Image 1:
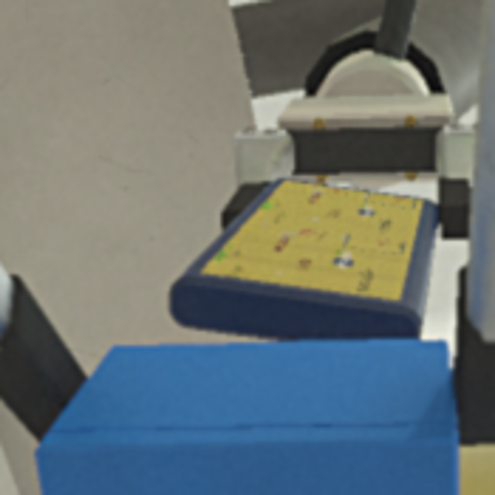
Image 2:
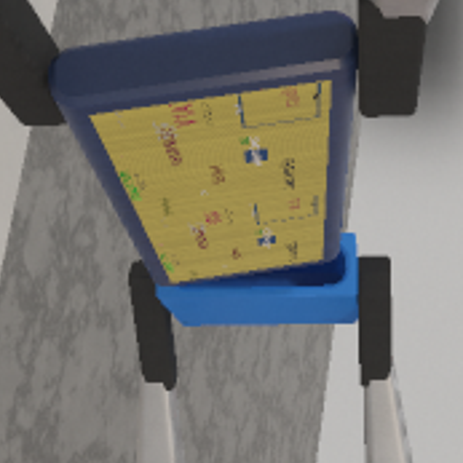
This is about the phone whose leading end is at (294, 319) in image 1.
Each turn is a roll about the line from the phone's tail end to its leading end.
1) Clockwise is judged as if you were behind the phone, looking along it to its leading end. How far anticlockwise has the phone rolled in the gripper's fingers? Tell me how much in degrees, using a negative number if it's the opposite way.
9

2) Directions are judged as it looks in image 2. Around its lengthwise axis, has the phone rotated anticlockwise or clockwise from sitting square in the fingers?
Anticlockwise

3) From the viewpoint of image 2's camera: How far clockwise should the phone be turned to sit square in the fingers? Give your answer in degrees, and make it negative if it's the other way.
9

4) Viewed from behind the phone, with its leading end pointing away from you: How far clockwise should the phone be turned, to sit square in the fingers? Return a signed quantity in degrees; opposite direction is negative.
9
